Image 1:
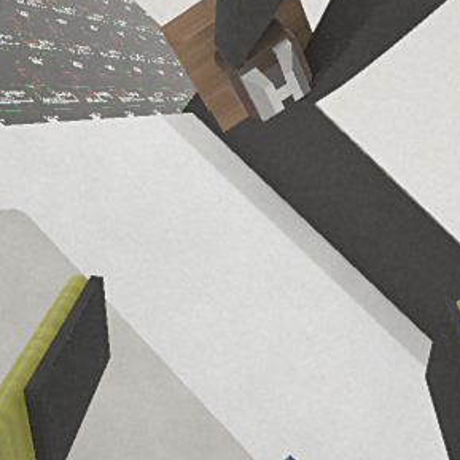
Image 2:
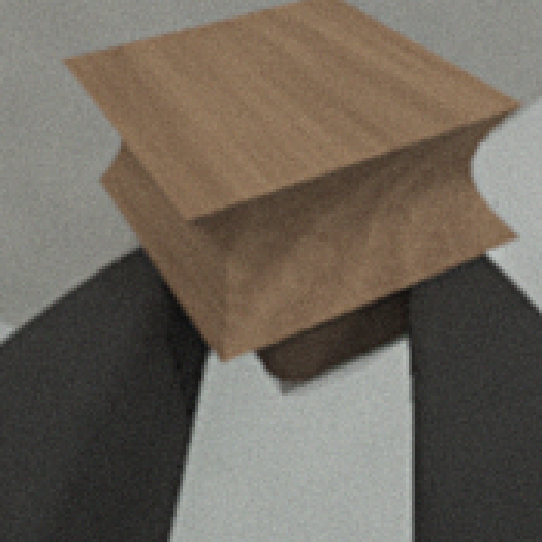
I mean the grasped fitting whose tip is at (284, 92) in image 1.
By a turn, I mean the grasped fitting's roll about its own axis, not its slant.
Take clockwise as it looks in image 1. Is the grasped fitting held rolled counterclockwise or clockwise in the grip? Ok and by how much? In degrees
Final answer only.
31.3 deg clockwise
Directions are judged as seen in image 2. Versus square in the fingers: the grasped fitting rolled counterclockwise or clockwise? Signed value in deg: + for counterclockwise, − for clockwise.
31.3
